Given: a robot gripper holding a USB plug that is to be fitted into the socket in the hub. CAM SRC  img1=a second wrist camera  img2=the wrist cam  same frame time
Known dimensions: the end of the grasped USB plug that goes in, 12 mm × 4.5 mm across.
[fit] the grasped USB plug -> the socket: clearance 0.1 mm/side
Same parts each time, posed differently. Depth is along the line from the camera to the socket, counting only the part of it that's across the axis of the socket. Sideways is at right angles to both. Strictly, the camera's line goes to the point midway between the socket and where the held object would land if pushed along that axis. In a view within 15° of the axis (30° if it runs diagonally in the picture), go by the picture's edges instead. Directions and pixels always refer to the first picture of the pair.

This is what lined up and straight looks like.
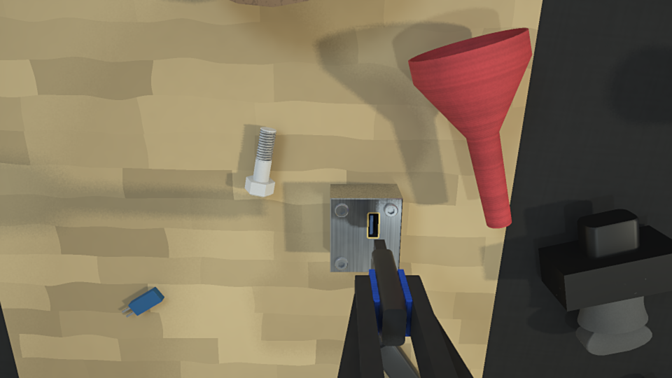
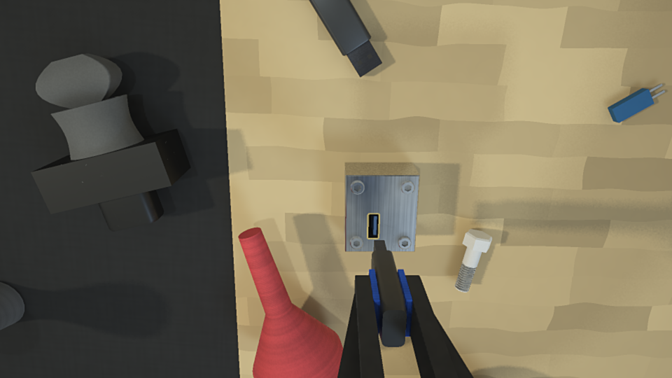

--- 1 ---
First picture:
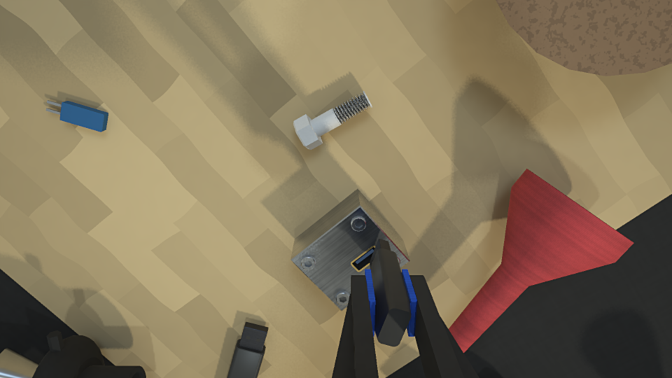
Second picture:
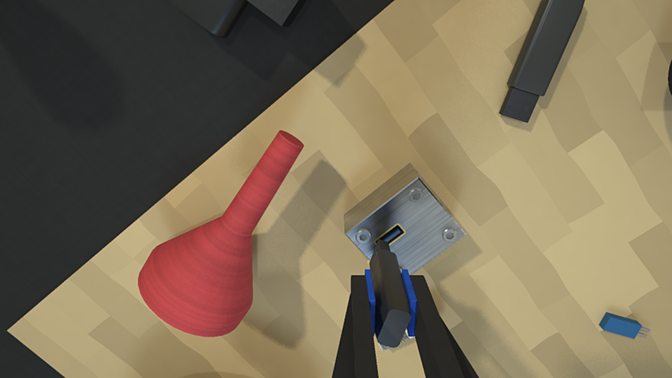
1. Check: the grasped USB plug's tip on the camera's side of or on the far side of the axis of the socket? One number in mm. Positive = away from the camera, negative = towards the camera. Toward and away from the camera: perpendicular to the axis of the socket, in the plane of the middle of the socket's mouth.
-4.4
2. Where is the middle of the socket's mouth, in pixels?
[366, 258]

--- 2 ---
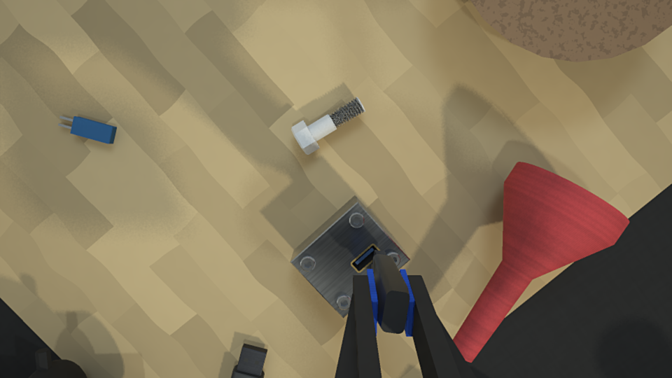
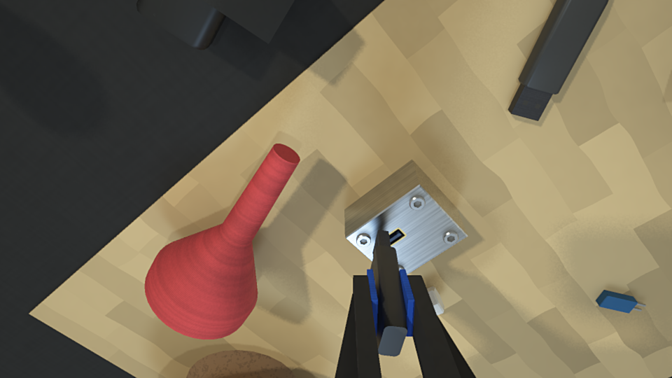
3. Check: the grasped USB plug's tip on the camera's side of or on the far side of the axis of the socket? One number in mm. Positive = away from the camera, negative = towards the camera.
2.9
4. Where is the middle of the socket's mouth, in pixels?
[366, 258]

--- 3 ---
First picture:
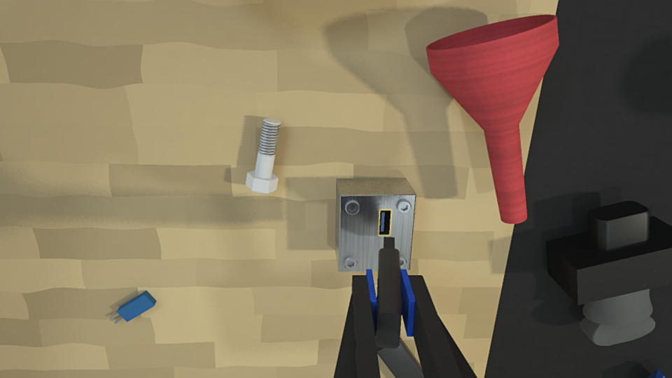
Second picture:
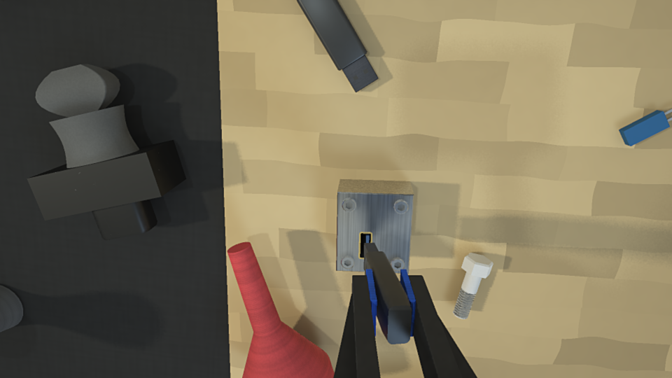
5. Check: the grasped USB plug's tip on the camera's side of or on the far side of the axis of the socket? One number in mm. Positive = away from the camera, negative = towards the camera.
2.8
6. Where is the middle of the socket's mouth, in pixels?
[384, 222]
